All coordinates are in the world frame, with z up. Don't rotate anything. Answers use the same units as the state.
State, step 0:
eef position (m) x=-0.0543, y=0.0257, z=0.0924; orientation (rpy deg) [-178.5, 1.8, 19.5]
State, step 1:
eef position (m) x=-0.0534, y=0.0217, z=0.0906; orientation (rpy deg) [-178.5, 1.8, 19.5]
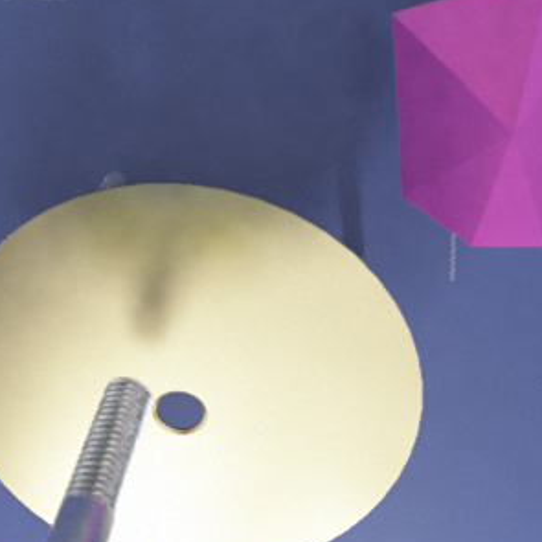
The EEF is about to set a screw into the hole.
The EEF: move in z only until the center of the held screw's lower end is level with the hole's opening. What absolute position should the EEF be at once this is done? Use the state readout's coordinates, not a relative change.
x=-0.0534, y=0.0217, z=0.0786

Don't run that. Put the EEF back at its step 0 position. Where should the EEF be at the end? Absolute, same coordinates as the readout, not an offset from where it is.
x=-0.0543, y=0.0257, z=0.0924

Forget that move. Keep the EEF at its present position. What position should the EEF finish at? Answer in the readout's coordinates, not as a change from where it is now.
x=-0.0534, y=0.0217, z=0.0906
